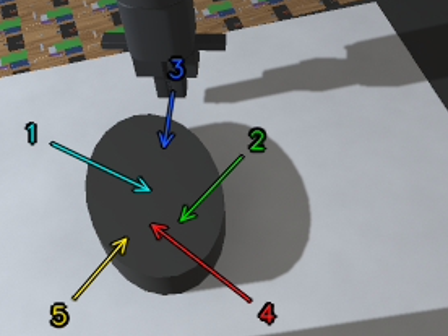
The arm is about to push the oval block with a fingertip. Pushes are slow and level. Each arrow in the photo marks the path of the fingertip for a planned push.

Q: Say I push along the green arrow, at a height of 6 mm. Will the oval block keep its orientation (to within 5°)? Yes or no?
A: No
